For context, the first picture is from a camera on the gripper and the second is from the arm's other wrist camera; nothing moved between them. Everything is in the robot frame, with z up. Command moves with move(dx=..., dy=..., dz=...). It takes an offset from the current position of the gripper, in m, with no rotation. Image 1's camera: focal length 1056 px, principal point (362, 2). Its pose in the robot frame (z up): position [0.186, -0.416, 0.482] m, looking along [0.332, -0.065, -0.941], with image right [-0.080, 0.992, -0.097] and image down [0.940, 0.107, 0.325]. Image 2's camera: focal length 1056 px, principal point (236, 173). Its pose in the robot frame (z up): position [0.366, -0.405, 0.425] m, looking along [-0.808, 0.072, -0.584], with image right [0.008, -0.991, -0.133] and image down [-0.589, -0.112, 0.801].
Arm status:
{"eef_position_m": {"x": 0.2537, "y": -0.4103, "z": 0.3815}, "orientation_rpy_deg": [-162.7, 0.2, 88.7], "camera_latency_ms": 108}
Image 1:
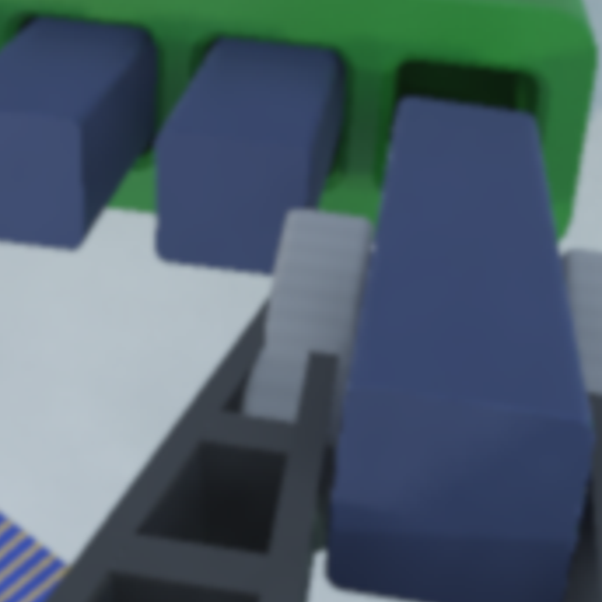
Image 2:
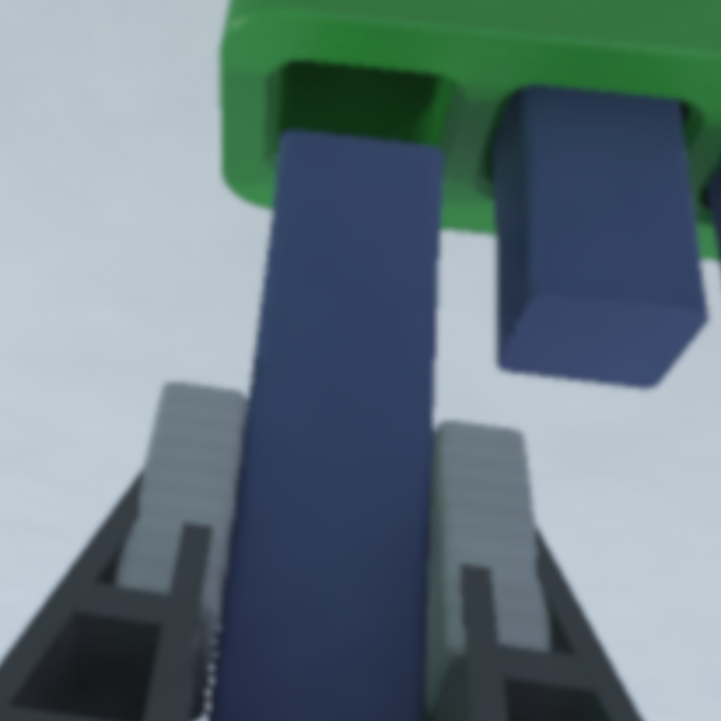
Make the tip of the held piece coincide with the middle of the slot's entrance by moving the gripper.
move(dx=-0.0009, dy=-0.0001, dz=-0.0089)
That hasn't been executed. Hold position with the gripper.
move(dx=0.0000, dy=0.0000, dz=0.0000)
